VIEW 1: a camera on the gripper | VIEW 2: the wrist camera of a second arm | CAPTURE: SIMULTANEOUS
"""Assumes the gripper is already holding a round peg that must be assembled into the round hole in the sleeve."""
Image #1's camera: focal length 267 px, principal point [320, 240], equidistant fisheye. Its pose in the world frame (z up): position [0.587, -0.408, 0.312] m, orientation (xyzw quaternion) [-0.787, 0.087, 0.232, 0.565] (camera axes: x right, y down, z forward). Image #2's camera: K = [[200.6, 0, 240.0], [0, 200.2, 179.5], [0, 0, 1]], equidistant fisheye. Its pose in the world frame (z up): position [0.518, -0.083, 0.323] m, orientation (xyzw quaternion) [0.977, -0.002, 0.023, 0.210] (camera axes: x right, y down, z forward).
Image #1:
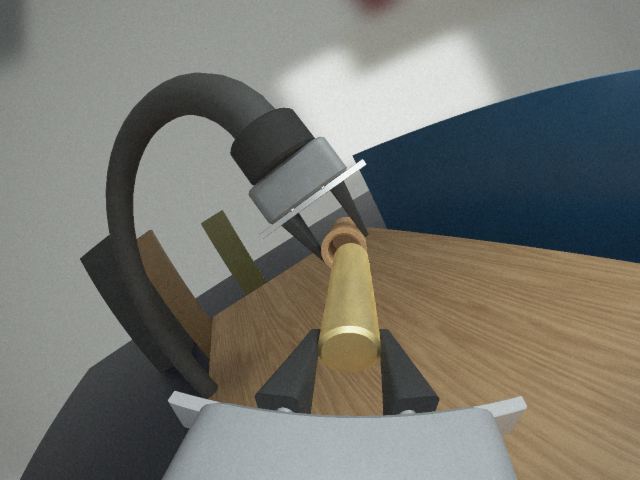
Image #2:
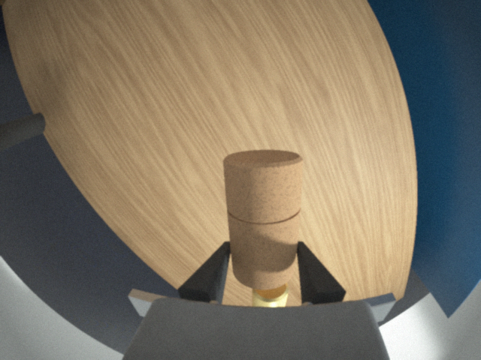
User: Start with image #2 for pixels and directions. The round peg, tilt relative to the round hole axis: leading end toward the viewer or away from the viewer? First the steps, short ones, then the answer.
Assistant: Leading end at [270, 286]
20 mm back along its center line: [269, 300]
If it were straight, that would be at [269, 301]
The difference has a component of 1.5 px away from the viewer
At about 0.9 px/mm, that's 1.5 / 0.9 = 1.7 mm
Its back end leans asin(1.7 / 20) = 5° that way, so its leading end points toward the viewer
Answer: toward
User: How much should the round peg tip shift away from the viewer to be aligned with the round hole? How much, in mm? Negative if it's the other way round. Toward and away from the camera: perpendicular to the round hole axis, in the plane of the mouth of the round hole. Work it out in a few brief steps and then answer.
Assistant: Image #2: leading end at [270, 286], round hole at [263, 267]
Image #1: leading end at [351, 258], round hole at [343, 250]
Let g be the gap along the axis, d the offset away from image #2's camera, and s the offset to the right in image #2
s ≈ 5.6 mm
In image #2 it looks 14.9 mm out along the axis: 0.74 g - 0.67 d + 0.02 s = 14.9
In image #1 it looks 5.1 mm out along the axis: 0.26 g + 0.66 d - 0.7 s = 5.1
Solving: g = 23.9 mm, d = 4.3 mm
Answer: -4.3
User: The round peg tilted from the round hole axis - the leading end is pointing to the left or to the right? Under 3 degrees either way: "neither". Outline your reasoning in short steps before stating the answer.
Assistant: Leading end at [270, 286]
20 mm back along its center line: [269, 300]
If it were straight, that would be at [269, 301]
The difference has a component of 0.7 px to the left
At about 1.22 px/mm, that's 0.7 / 1.22 = 0.6 mm
Its back end leans asin(0.6 / 20) = 2° that way, so its leading end points to the right
Answer: neither
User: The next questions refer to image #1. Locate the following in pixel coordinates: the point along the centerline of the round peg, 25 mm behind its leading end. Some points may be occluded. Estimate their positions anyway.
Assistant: [350, 271]
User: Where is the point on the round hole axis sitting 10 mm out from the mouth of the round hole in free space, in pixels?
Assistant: [343, 253]
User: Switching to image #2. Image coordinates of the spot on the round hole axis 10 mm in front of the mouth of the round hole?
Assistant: [263, 277]
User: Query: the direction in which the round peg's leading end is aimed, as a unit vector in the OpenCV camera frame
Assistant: [-0.03, -0.93, -0.38]
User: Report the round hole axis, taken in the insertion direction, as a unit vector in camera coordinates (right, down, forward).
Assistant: [-0.05, -0.95, -0.29]
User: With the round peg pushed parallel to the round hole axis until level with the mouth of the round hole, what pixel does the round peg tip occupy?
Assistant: [271, 263]
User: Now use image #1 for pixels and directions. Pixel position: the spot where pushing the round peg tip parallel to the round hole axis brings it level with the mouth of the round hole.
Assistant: [351, 251]
